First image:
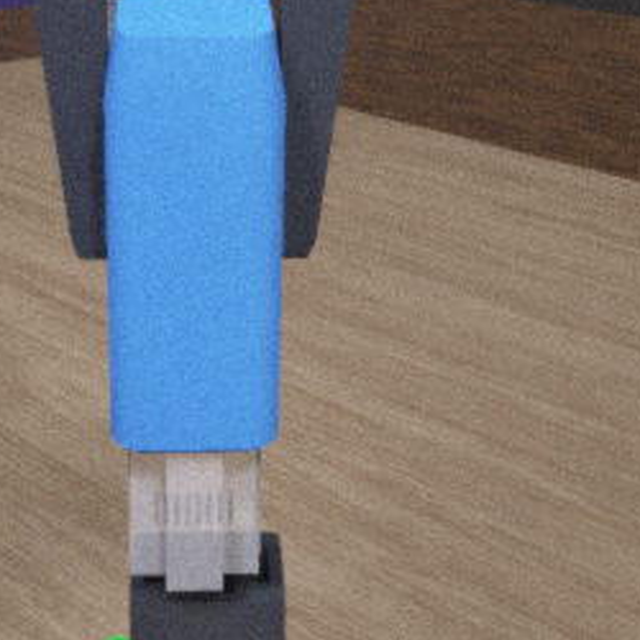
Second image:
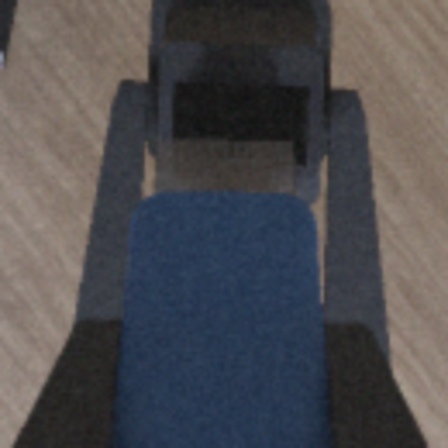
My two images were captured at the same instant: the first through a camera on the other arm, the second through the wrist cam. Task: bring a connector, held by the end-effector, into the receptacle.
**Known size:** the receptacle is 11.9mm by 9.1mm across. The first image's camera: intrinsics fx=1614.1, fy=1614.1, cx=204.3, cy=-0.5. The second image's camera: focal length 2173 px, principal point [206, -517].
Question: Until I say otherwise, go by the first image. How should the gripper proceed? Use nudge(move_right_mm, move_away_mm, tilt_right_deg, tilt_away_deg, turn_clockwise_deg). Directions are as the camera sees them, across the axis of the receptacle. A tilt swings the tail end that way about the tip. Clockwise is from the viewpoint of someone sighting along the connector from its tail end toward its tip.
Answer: nudge(1.2, 3.6, 0, 11, 1)
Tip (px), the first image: [193, 552]
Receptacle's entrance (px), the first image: [207, 564]
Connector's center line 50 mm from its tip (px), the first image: [193, 43]
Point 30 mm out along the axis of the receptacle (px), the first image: [207, 257]
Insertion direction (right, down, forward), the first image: [0.00, 0.99, 0.13]
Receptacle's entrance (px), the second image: [240, 123]
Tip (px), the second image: [224, 175]
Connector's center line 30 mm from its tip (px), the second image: [222, 374]
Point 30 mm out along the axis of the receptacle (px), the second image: [243, 230]
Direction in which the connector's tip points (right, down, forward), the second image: [0.01, -0.17, 0.99]
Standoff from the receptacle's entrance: 3.1 mm
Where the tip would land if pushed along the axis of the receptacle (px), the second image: [224, 165]
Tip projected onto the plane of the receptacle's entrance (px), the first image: [193, 583]
